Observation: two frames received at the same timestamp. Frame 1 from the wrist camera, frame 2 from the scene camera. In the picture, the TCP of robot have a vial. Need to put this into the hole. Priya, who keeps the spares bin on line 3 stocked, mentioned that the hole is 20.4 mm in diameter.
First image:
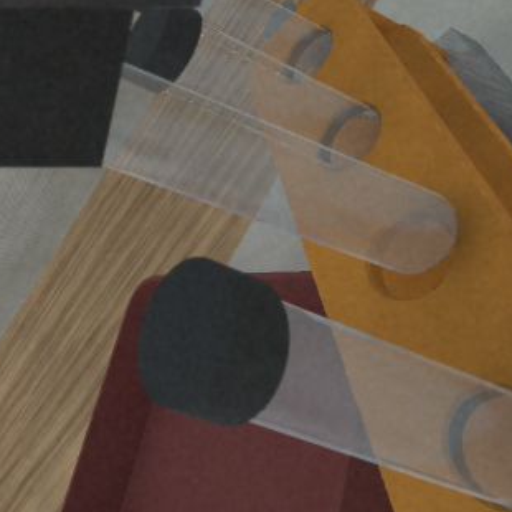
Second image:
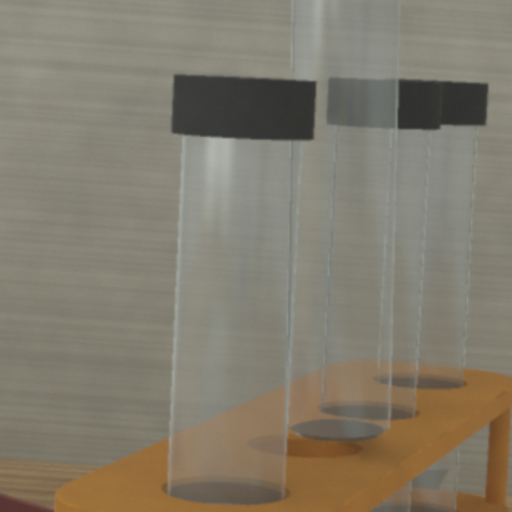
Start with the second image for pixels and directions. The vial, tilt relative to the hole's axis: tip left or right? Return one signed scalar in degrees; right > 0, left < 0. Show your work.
Tip at (337, 430)
50 mm back along its center line: (342, 167)
If it were straight, that would be at (351, 167)
The difference has a component of 8.3 px left
At about 5.36 px/mm, that's 8.3 / 5.36 = 1.5 mm
Its tail end leans asin(1.5 / 50) = 2° that way, so its tip points right
So: +2

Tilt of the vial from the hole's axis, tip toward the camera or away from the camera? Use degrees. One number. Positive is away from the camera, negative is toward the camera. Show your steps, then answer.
If it were straight, the vial would be seen about 79° from end-on
It's seen about 76° from end-on
Its tail end leans 79 - 76 = 3° toward the camera, so its tip points away from the camera
So: +3

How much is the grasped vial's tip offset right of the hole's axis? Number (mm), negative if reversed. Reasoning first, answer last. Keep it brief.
Tip at (337, 430), hole at (304, 445)
Gap along the axis ≈ 3.4 mm
Pushed straight in, it lands at (336, 448)
Its miss has a component of 31.9 px right
Scale that way ≈ 5.27 px/mm
Offset = 31.9 / 5.27 = 6.1 mm
So: +6.1
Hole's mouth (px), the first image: (406, 255)
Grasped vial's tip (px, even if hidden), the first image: (415, 232)
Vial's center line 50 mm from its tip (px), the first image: (238, 163)
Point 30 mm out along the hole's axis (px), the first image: (306, 211)
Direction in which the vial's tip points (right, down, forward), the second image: [-0.01, 0.99, 0.14]
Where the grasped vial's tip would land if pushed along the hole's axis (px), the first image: (427, 237)

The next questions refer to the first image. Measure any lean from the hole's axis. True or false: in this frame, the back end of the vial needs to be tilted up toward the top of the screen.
True

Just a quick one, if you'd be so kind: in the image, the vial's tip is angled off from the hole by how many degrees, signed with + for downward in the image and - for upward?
-3°
